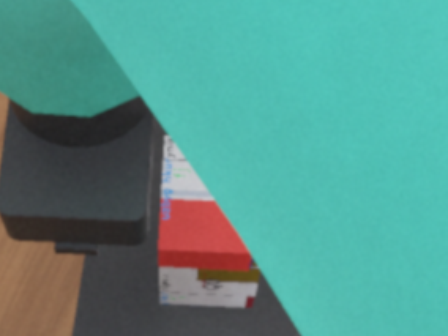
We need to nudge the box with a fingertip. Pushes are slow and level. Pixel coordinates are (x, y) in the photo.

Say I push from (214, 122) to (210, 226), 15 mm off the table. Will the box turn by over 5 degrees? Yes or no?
No
